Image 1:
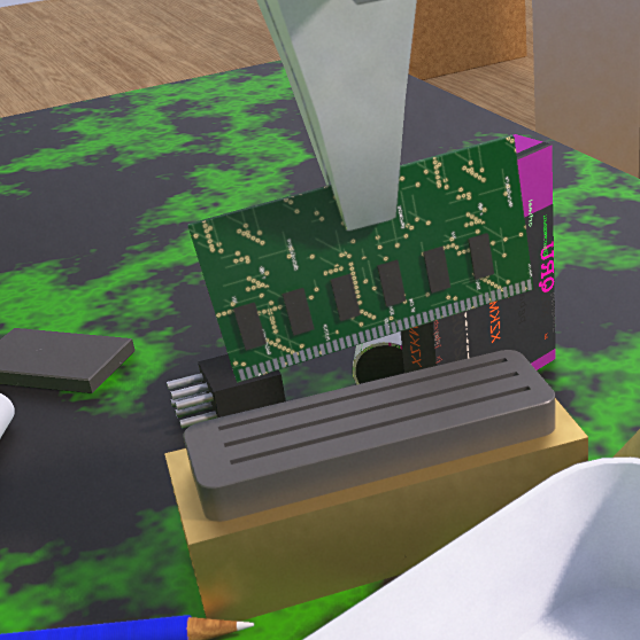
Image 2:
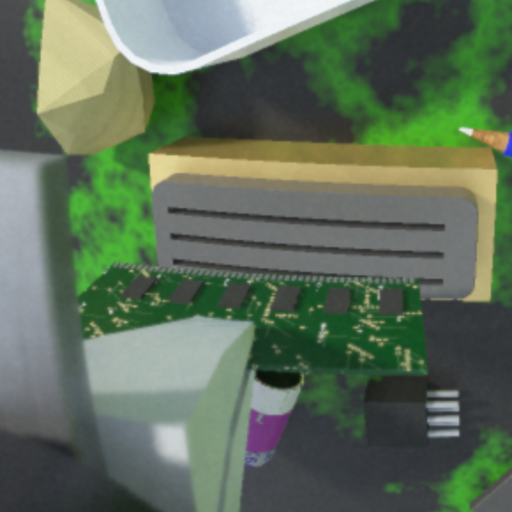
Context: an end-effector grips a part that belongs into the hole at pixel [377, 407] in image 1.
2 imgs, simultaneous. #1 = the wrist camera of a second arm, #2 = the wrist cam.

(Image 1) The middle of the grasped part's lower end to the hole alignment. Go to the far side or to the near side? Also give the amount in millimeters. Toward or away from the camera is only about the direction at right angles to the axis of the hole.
Near side, 1.2 mm

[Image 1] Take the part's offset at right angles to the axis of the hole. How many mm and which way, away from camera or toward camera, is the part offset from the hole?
1.2 mm away from the camera.

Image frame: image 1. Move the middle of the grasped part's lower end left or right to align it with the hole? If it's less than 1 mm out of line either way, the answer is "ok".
Left

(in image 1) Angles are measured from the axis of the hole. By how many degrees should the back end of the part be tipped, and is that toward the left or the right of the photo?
5.2°, toward the right.

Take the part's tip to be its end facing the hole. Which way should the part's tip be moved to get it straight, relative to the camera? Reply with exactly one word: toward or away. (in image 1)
toward

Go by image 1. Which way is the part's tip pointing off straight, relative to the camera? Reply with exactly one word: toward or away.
away

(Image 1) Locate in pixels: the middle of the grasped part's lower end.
(389, 333)

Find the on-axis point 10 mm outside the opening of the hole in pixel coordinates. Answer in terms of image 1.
(373, 380)

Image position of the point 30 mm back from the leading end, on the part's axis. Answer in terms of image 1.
(370, 244)

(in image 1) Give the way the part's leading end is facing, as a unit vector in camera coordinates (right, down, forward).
[0.12, 0.82, 0.56]

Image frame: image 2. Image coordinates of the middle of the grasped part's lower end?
(259, 275)

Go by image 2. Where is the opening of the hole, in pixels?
(300, 248)

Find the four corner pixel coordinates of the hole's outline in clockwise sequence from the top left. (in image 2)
(174, 233), (438, 251), (438, 258), (174, 239)

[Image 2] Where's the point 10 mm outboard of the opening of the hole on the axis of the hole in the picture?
(292, 259)

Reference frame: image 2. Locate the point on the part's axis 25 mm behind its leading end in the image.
(240, 314)

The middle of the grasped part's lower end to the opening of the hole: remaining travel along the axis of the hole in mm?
24.8 mm

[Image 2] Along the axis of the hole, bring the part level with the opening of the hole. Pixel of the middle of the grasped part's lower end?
(281, 246)

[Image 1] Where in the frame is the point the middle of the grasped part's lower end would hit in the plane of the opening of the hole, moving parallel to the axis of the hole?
(397, 403)
